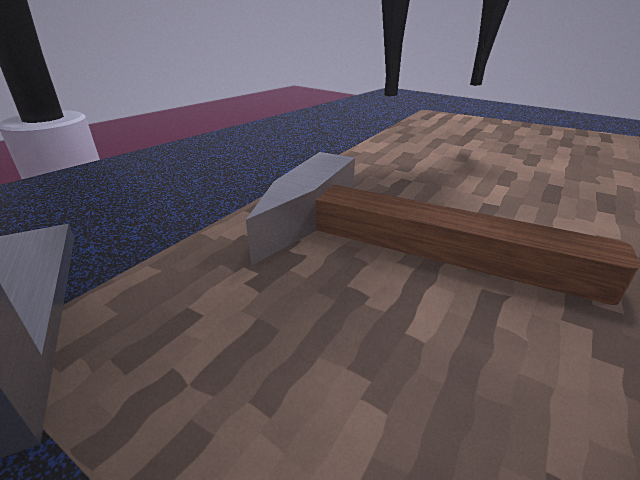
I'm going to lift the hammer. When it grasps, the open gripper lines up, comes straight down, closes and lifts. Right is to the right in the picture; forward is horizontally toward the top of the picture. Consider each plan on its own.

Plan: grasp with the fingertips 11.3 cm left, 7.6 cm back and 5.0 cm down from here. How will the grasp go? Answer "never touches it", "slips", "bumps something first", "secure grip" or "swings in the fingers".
slips

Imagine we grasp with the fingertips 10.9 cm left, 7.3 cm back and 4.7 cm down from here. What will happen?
It slips out as the fingers close.

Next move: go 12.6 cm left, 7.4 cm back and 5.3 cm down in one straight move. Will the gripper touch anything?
No.

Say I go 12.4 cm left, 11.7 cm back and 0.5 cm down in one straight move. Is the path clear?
Yes.
